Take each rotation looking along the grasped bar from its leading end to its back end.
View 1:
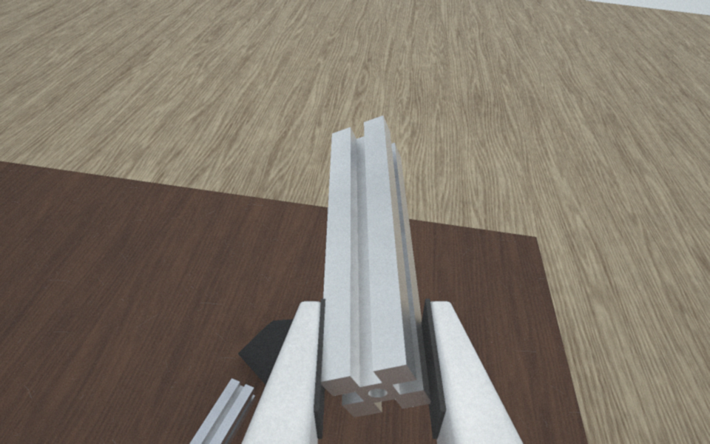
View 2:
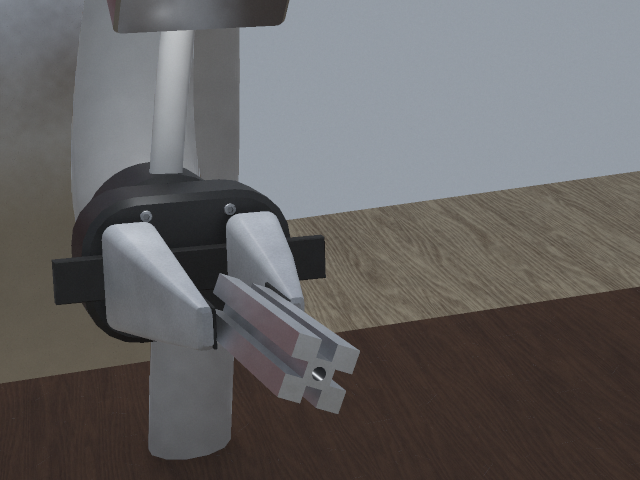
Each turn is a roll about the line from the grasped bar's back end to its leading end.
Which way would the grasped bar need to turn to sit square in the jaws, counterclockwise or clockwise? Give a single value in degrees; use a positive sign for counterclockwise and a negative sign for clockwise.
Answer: 22
